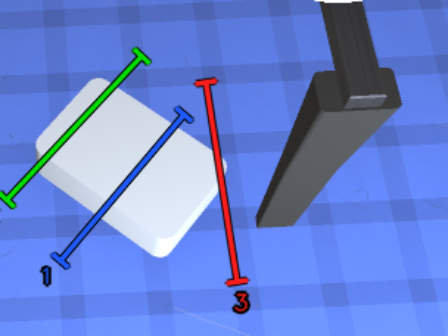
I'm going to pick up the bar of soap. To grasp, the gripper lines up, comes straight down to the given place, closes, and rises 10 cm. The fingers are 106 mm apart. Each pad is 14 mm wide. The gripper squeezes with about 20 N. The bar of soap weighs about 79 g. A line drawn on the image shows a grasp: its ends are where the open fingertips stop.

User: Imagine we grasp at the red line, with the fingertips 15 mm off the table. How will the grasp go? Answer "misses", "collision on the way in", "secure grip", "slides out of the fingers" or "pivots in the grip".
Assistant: slides out of the fingers
